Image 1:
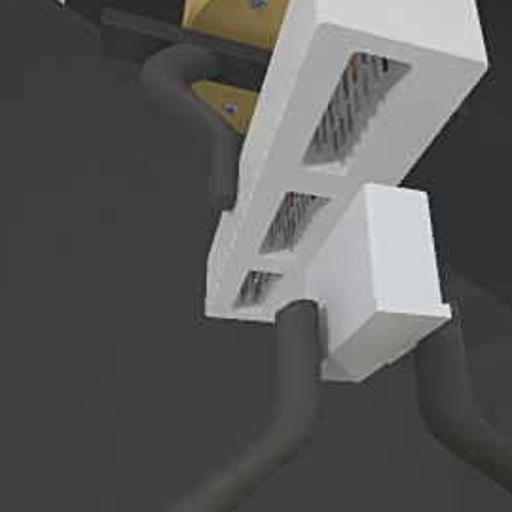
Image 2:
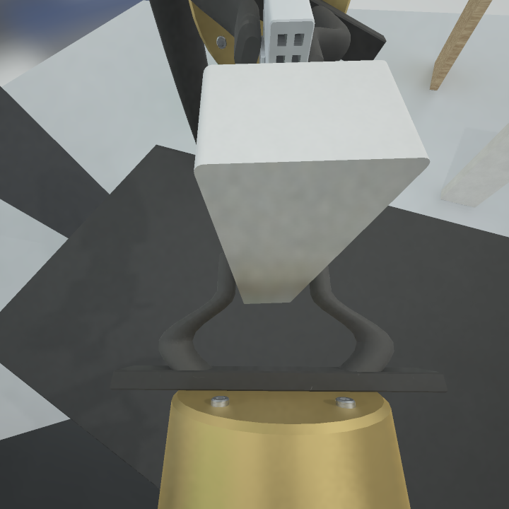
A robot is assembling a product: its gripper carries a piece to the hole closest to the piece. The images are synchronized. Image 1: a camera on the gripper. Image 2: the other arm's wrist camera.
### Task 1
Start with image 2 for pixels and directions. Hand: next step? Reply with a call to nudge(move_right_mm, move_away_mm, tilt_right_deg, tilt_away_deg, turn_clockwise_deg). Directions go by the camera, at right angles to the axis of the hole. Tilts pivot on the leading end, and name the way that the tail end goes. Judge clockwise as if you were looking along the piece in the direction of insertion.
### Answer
nudge(0.1, -0.3, 0, 0, 0)
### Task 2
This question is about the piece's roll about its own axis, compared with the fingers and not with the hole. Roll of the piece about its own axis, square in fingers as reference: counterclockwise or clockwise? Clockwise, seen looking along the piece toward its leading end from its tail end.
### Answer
clockwise
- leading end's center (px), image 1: (357, 237)
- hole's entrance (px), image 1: (349, 122)
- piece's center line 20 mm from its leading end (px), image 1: (366, 343)
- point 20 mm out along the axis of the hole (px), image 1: (356, 209)
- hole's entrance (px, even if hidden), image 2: (292, 158)
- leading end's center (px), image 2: (284, 94)
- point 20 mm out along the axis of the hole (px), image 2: (285, 106)
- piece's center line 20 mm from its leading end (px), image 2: (279, 56)
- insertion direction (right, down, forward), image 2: [0.03, 0.93, -0.36]
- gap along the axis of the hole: 25.9 mm
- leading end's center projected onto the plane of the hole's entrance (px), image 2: (292, 158)
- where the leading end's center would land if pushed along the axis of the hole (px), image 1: (349, 123)
